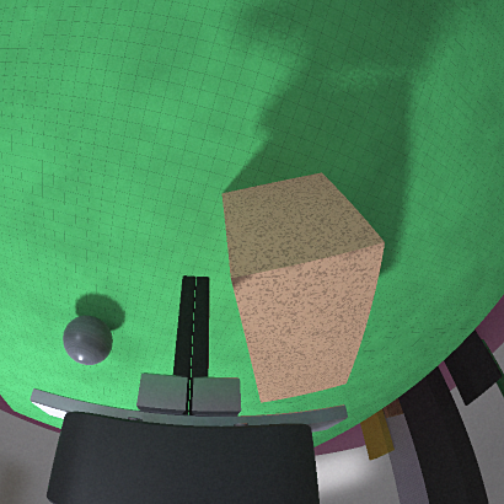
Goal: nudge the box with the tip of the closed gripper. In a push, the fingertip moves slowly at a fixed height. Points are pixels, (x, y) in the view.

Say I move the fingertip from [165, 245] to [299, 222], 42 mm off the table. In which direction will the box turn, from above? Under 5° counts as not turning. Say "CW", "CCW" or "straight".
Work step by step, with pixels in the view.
In the view, it goes mostly right.
The center of mass is at [294, 301]. Projected to the push's height, it's at [293, 297].
The push's line passes above the center of mass.
Pushing right, above the center of mass, turns it clockwise.
Answer: CW
